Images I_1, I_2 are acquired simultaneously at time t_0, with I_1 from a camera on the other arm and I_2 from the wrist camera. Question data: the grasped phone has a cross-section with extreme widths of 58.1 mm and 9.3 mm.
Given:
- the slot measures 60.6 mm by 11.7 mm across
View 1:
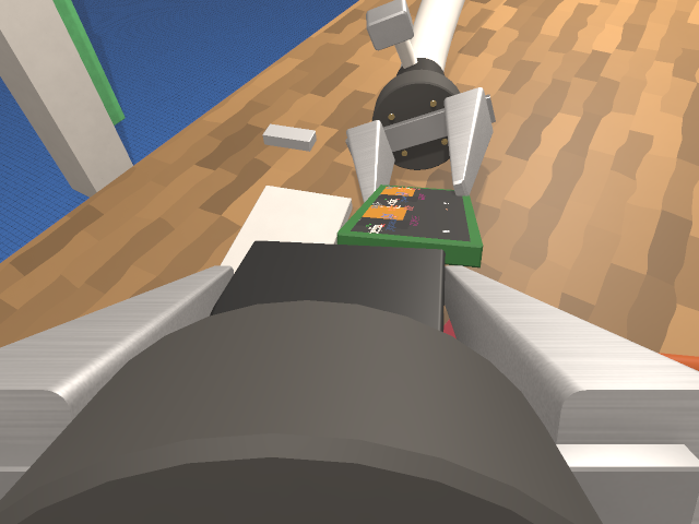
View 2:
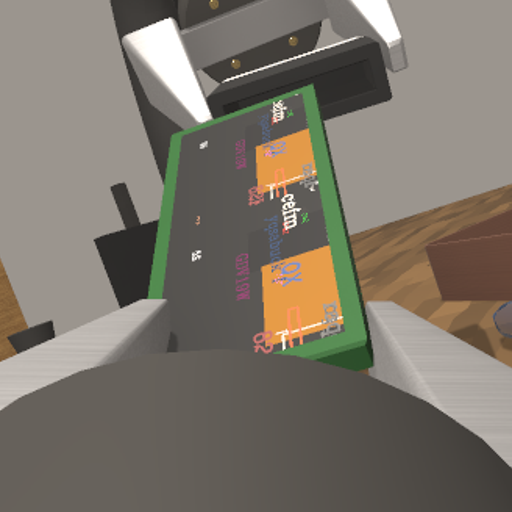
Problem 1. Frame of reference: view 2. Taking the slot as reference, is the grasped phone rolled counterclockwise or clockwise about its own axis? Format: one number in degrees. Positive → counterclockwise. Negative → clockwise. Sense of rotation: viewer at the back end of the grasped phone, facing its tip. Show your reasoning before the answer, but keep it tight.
Across its tip, its midline runs from (178, 143) to (314, 94)
Matched to the slot, that would run from (177, 140) to (315, 97)
So it's rolled about 2° counterclockwise
Answer: 2
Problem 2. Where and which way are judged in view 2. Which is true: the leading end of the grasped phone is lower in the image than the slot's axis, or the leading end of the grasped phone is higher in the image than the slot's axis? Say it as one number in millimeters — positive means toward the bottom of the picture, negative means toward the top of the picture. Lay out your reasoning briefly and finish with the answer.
Tip at (245, 119), slot at (298, 98)
Gap along the axis ≈ 15.0 mm
Pushed straight in, it lands at (248, 113)
Its miss has a component of 15.4 px toward the bottom of the picture
Scale that way ≈ 2.53 px/mm
Offset = 15.4 / 2.53 = 6.1 mm
Answer: 6.1
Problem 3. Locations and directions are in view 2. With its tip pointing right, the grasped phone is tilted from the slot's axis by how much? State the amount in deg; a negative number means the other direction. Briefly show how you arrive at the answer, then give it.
Tip at (245, 119)
50 mm back along its center line: (247, 187)
If it were straight, that would be at (232, 144)
The difference has a component of 12.9 px right
At about 3.06 px/mm, that's 12.9 / 3.06 = 4.2 mm
Its back end leans asin(4.2 / 50) = 5° that way, so its tip points left
Answer: -5
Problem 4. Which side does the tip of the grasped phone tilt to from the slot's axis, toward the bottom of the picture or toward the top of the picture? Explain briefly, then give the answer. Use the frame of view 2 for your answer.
Tip at (245, 119)
50 mm back along its center line: (247, 187)
If it were straight, that would be at (232, 144)
The difference has a component of 45.3 px toward the bottom of the picture
At about 3.05 px/mm, that's 45.3 / 3.05 = 14.9 mm
Its back end leans asin(14.9 / 50) = 17° that way, so its tip points toward the top of the picture
Answer: up
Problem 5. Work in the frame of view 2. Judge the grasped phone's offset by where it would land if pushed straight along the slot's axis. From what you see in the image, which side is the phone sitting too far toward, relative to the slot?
The left
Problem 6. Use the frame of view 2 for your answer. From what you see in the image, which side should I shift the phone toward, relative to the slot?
The right
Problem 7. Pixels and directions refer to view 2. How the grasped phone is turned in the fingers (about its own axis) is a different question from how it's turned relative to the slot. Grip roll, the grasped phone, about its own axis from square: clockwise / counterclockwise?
counterclockwise
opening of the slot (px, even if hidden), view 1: (347, 270)
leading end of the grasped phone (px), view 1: (407, 250)
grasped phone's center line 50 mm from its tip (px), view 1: (415, 223)
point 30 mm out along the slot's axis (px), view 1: (360, 229)
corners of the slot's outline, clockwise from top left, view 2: (223, 106), (368, 60), (375, 89), (232, 134)
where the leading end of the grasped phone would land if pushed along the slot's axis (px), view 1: (404, 272)
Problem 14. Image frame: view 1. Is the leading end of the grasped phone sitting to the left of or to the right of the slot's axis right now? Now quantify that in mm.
right, 21.0 mm
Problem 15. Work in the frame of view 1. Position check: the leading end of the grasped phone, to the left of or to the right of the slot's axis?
right
